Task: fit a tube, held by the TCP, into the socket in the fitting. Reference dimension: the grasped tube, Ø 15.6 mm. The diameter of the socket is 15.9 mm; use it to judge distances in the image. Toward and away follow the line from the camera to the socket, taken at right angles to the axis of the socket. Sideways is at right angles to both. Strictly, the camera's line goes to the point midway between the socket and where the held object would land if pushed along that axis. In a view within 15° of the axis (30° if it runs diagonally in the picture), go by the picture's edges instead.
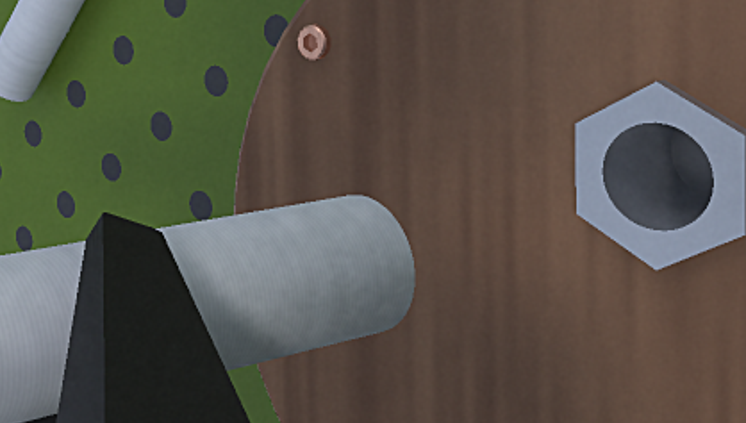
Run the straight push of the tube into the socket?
No. Tilt the tube's tail end 6 deg toward the bottom of the picture and 9 deg toward the viewer, pivoting on its leading end. Shift the tube 2.2 mm toward the bottom of the picture and 4.0 mm toward the viewer. Then push it straight in.

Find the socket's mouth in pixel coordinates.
(656, 176)

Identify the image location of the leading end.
(363, 263)

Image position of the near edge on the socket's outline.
(708, 158)

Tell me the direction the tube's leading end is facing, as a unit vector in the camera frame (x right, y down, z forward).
[0.86, -0.08, 0.51]

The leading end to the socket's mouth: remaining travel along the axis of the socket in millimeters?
66.1 mm

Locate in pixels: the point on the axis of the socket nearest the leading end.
(398, 272)
